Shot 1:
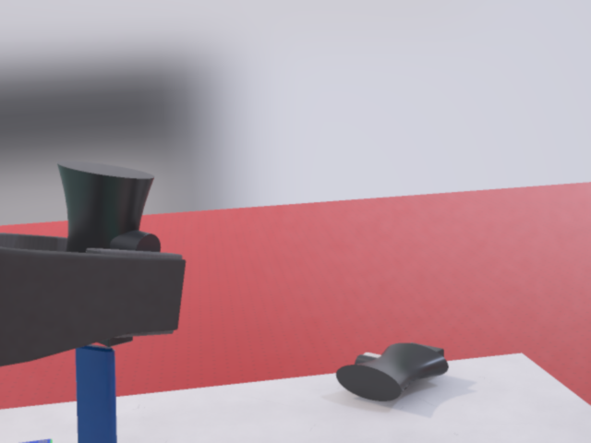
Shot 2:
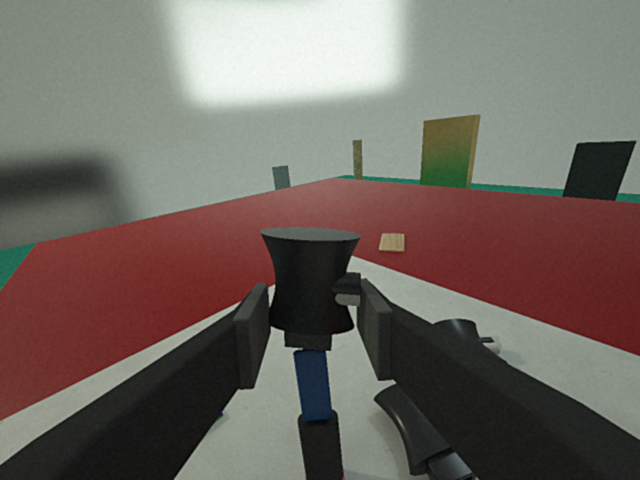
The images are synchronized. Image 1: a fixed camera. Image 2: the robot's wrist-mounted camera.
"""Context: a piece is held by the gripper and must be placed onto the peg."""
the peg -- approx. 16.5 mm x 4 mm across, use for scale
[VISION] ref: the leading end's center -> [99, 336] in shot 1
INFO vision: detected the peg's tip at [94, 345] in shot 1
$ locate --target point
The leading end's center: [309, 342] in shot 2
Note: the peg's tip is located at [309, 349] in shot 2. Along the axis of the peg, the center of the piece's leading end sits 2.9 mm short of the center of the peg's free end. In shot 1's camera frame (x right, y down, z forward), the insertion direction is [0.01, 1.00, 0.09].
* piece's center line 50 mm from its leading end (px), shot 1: [103, 190]
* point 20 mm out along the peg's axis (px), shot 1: [93, 286]
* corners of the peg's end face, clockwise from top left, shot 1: [76, 344], [81, 342], [112, 347], [108, 348]
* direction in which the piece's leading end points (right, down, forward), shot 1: [-0.07, 0.98, 0.18]
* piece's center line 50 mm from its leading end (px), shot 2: [309, 248]
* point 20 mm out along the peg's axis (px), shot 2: [304, 314]
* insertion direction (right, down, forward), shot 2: [0.09, 0.96, 0.28]
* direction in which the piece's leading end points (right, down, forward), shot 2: [-0.02, 0.95, 0.31]
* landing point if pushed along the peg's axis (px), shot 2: [309, 346]
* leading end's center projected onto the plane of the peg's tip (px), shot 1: [99, 344]

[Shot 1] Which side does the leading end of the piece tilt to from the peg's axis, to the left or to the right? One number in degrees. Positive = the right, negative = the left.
-3

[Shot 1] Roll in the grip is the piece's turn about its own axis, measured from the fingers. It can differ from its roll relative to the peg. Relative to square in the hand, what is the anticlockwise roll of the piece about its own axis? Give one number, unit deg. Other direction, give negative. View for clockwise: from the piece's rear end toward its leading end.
-9

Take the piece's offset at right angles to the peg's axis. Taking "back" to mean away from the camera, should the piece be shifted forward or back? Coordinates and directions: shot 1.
forward

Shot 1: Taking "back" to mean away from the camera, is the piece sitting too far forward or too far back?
too far back

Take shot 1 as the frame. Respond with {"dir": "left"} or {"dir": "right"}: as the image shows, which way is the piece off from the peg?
{"dir": "right"}

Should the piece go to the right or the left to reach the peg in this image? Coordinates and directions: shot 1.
The left

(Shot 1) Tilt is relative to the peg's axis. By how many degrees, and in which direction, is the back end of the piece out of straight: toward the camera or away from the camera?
6°, toward the camera

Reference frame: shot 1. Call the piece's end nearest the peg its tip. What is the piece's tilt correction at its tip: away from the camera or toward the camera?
The tip needs 6° toward the camera.

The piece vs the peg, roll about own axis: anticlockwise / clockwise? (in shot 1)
clockwise
